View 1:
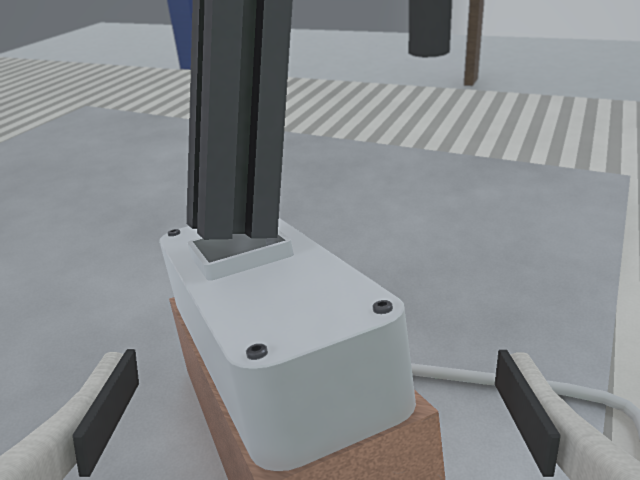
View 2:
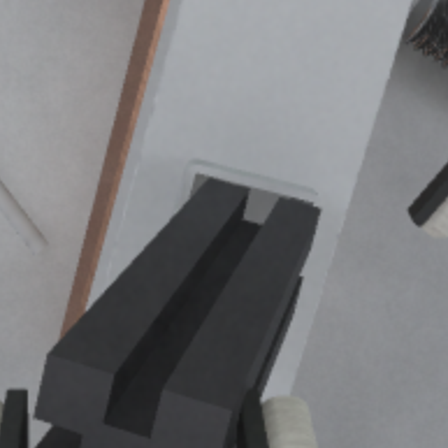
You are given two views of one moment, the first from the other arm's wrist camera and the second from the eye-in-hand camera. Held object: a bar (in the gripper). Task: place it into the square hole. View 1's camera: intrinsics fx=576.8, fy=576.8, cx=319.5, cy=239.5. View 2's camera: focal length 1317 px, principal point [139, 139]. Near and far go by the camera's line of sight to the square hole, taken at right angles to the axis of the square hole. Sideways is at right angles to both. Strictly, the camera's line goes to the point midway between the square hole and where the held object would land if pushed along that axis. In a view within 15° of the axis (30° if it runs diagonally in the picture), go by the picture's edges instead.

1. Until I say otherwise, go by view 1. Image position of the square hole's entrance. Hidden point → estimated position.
[237, 240]
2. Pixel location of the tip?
[230, 230]
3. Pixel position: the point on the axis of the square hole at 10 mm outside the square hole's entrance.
[230, 207]
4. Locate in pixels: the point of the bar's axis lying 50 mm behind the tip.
[239, 41]
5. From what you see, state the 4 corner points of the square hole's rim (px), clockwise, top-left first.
[192, 241], [261, 222], [286, 240], [209, 262]
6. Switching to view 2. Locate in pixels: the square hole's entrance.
[238, 245]
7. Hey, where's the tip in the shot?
[251, 247]
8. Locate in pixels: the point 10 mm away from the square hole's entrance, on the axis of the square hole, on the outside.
[244, 262]
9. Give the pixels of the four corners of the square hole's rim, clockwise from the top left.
[195, 172], [314, 202], [279, 315], [163, 287]
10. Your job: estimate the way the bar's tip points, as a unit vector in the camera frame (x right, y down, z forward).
[0.23, -0.17, 0.96]
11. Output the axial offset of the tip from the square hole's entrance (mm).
3.9 mm
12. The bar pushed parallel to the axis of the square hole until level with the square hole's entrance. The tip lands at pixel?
[248, 240]
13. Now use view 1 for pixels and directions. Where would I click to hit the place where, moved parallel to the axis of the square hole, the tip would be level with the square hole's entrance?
[233, 243]
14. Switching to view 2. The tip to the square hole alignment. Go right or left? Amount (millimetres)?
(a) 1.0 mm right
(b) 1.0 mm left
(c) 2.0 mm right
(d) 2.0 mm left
d
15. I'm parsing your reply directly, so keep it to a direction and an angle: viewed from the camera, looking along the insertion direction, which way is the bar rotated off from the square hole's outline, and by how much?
counterclockwise 2°
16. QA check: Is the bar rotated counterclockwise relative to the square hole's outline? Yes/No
Yes
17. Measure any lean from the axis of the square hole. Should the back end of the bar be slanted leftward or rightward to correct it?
It should be slanted rightward.
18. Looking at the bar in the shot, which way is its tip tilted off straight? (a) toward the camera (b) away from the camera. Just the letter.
b
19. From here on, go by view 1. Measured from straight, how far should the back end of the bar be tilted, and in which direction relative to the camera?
5°, toward the camera
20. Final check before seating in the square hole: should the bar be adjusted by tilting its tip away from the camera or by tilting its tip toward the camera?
It should be adjusted by tilting its tip 5° away from the camera.
